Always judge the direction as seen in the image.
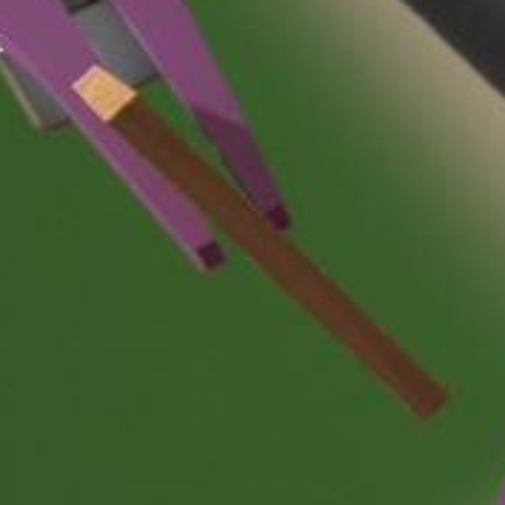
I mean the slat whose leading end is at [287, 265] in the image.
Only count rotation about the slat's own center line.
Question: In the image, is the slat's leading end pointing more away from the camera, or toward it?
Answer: toward

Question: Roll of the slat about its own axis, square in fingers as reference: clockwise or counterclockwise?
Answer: counterclockwise
